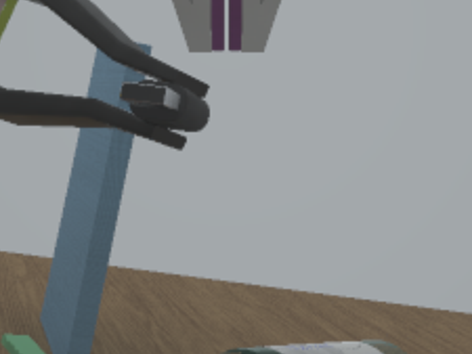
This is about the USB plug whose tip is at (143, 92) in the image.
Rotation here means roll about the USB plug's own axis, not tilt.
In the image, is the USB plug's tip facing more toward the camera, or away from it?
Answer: Toward
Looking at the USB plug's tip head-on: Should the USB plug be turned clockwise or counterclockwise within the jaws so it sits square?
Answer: Clockwise
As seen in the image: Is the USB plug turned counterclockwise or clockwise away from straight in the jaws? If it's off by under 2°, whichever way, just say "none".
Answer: Counterclockwise
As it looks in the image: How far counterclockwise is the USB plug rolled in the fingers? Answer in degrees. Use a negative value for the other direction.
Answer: 14
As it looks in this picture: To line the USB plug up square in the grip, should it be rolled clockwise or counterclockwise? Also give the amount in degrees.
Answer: 14° clockwise
